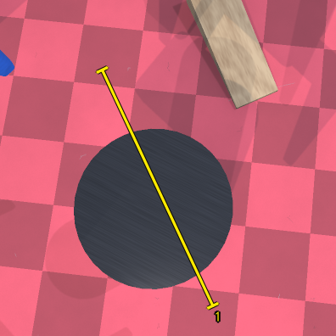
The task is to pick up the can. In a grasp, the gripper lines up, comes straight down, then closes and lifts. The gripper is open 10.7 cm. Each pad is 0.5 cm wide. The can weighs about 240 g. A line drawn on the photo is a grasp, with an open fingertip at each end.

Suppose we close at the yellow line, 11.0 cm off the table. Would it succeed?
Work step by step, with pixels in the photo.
Open fingertips: [102, 69] and [212, 305]
Way in: clear.
The fingers overlap it by 2.4 cm from their tips.
Width at the pads: 5.4 cm
Once gripped, the pads press on it head-on.
Weight: about 240 g
Center of mass: [177, 206], 0.1 cm horizontally from the middle of where it's gripped
The pads can hold that.
Answer: Yes.
